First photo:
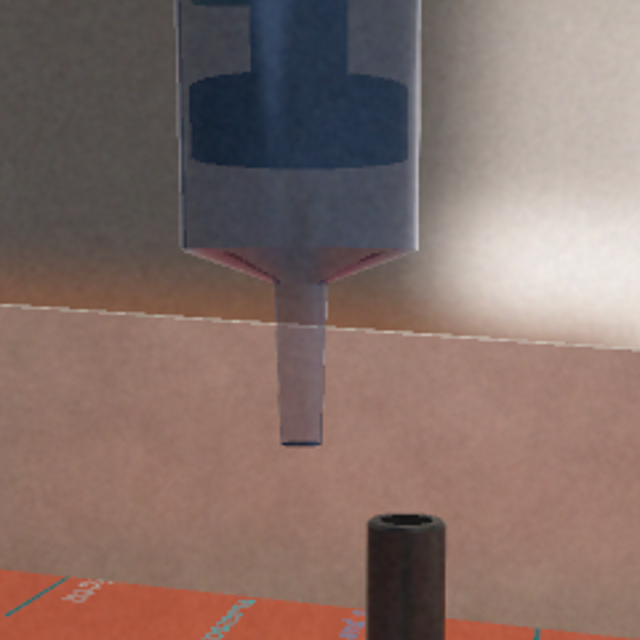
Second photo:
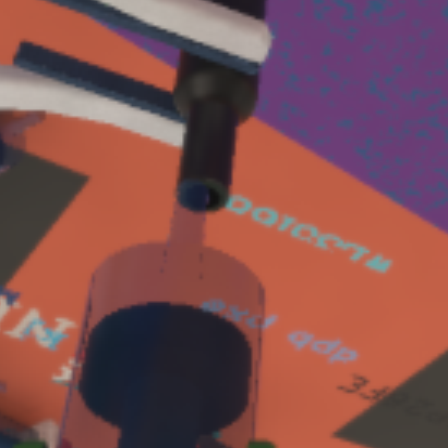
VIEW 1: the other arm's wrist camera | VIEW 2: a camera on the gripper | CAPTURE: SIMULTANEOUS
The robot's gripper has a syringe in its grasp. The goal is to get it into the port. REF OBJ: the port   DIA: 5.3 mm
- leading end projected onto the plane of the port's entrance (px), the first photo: [302, 527]
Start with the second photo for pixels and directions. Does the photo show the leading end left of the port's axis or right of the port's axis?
left
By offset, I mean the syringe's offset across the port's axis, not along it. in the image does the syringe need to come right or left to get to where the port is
right
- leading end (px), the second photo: [193, 189]
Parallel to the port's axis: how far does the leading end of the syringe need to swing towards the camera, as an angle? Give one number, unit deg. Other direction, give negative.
0
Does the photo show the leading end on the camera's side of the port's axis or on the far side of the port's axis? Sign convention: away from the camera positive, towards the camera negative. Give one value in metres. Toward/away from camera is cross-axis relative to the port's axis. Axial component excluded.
-0.0108
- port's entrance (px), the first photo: [406, 519]
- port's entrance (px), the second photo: [202, 197]
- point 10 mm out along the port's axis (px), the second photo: [195, 250]
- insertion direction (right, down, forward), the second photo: [0.00, -0.70, 0.71]
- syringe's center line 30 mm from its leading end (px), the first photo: [299, 116]
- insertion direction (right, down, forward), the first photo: [0.00, 0.99, 0.17]
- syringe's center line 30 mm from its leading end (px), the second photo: [166, 377]
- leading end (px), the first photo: [301, 444]
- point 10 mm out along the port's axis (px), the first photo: [407, 420]
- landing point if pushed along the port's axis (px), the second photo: [199, 145]
